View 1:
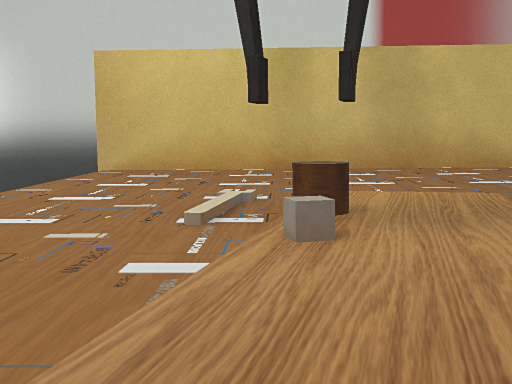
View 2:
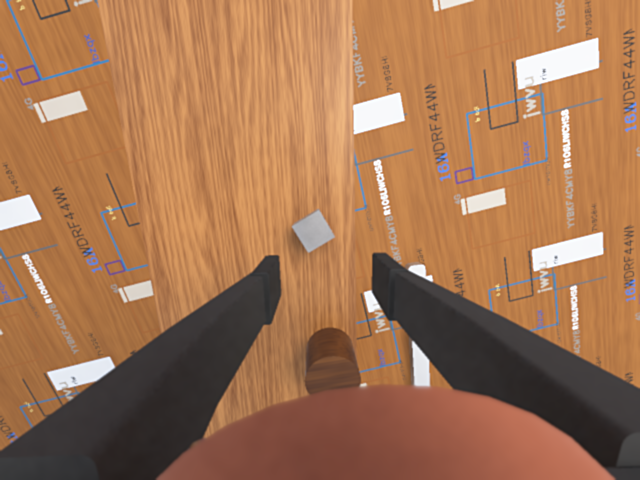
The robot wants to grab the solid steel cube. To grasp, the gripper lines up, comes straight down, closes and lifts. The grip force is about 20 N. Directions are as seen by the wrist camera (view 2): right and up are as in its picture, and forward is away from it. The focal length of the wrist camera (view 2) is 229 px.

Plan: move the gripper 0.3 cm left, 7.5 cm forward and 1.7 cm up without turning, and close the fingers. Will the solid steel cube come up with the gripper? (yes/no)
yes
